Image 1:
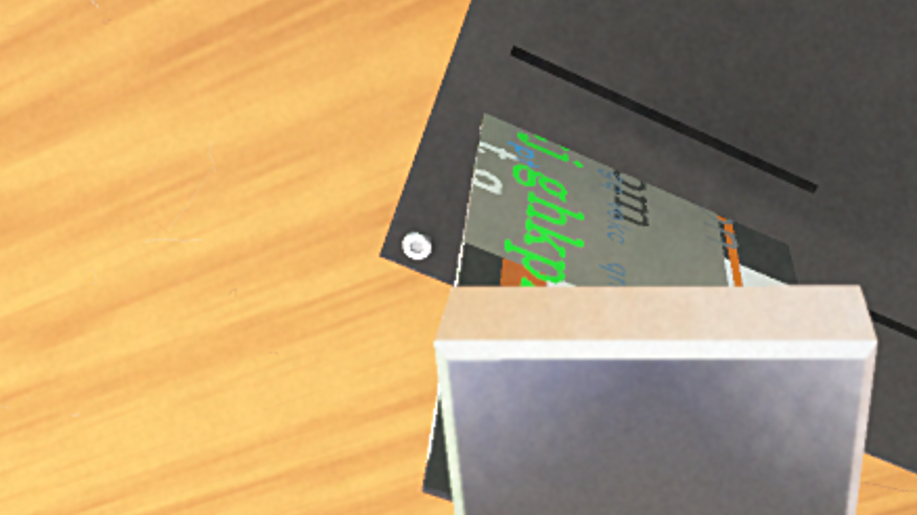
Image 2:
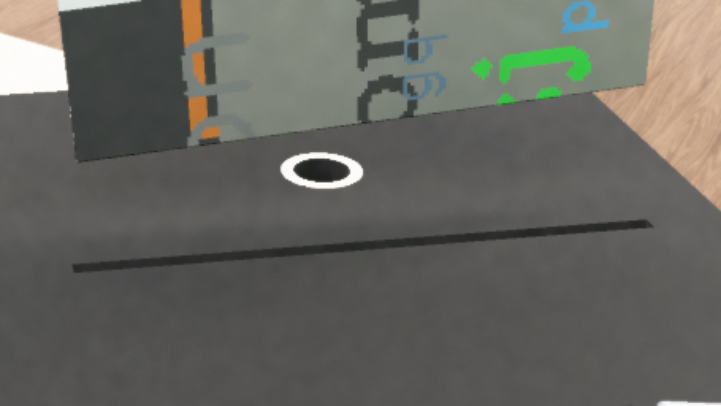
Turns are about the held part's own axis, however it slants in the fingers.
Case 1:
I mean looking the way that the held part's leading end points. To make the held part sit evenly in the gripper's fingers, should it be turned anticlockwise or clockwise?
Anticlockwise

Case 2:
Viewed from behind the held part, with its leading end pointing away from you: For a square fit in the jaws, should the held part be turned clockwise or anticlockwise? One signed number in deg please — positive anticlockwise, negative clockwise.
26
